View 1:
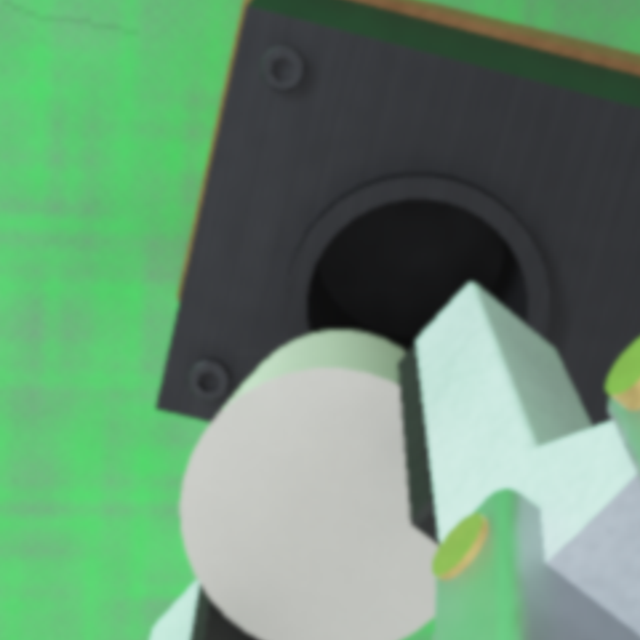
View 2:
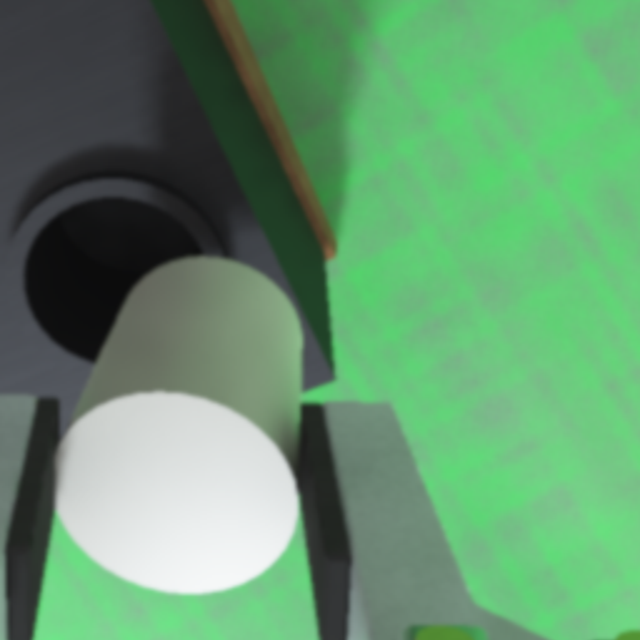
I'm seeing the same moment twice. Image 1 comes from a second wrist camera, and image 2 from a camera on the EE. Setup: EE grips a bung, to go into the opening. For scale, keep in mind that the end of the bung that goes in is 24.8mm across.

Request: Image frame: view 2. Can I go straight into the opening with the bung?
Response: No. Tilt the bung's back end 4° to the right and 6° toward the viewer, pivoting on its leading end. Shift the bung 13.1 mm to the left and 1.8 mm away from the viewer. Then push it straight in.
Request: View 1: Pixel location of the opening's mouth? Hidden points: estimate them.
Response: [417, 308]
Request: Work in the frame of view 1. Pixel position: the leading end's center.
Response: [340, 434]
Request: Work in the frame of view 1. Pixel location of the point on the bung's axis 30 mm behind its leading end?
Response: [330, 509]
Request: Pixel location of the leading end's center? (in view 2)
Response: [210, 336]
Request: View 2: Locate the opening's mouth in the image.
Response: [116, 283]
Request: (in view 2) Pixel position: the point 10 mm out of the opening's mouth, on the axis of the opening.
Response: [108, 316]
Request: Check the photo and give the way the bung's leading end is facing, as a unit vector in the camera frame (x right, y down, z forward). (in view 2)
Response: [0.18, -0.44, 0.88]
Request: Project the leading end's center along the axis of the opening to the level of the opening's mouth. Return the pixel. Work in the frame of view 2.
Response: [214, 287]
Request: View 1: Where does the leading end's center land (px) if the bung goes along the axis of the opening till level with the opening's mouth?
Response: [342, 392]
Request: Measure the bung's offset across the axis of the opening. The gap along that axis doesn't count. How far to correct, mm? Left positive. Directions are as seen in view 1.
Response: -8.9 mm
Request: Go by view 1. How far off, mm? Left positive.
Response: 8.9 mm
